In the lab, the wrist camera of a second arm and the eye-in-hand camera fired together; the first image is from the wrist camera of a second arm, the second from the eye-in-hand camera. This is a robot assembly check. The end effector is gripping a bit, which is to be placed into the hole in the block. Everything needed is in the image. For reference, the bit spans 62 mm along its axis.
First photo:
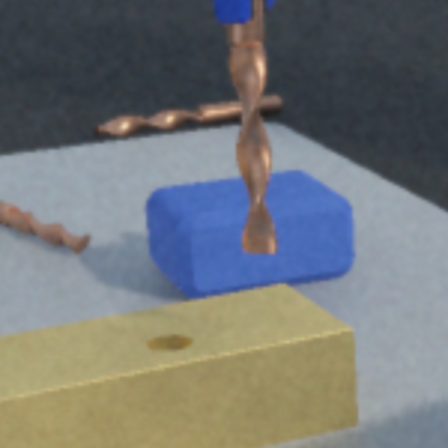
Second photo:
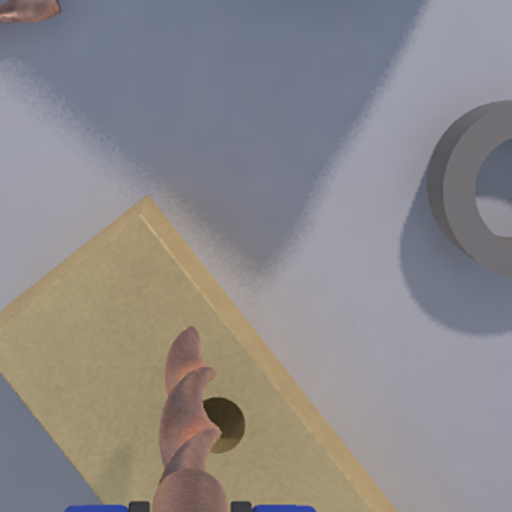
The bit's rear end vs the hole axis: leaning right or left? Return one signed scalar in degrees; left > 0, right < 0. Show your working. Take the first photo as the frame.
Leading end at x=260, y=251
30 mm back along its center line: x=248, y=70
If it were straight, that would be at x=248, y=70
The difference has a component of 0.0 px right
At about 6.27 px/mm, that's 0.0 / 6.27 = 0.0 mm
Its rear end leans asin(0.0 / 30) = 0° that way
Answer: 0
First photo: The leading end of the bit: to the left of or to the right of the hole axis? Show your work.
Leading end at x=260, y=251, hole at x=169, y=343
Gap along the axis ≈ 15.6 mm
Pushed straight in, it lands at x=266, y=338
Its miss has a component of 97.0 px right
Scale that way ≈ 5.87 px/mm
Offset = 97.0 / 5.87 = 16.5 mm
Answer: right
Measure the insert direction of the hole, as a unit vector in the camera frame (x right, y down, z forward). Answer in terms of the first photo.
[0.03, 0.91, 0.41]
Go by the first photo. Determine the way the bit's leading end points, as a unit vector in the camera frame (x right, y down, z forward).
[0.03, 0.91, 0.41]
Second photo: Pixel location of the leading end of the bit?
x=190, y=350
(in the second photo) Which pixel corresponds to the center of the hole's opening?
x=217, y=425
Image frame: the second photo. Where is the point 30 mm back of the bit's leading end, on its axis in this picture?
x=190, y=474
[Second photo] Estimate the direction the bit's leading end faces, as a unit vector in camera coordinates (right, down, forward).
[0.00, 0.00, 1.00]
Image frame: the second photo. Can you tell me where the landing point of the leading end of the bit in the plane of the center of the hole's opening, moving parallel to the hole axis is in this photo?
x=190, y=311
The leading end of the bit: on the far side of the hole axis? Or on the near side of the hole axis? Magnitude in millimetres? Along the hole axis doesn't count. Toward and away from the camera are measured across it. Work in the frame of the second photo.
near side, 16.3 mm
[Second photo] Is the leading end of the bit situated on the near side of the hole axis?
yes
